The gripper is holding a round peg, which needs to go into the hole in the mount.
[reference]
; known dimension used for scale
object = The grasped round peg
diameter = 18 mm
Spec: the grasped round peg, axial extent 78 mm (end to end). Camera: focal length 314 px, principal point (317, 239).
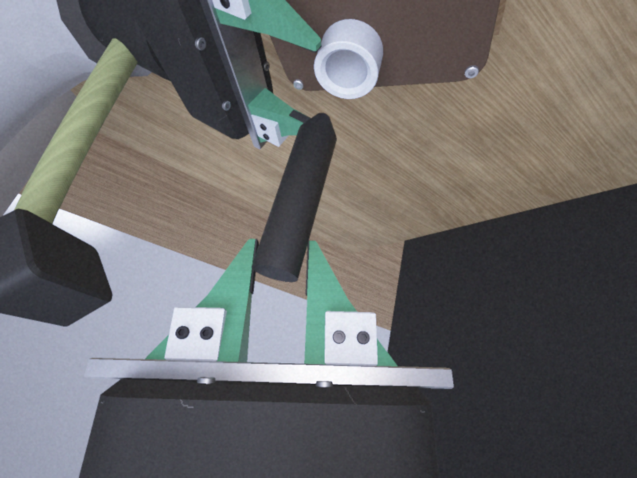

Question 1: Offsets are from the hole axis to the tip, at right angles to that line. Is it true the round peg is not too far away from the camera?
No
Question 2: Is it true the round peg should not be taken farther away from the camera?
Yes
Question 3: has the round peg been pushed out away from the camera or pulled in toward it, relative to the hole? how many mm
pushed out away from the camera, 16 mm
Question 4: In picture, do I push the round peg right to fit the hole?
Yes
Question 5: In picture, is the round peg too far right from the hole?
No
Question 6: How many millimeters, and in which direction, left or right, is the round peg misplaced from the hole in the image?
4 mm, left
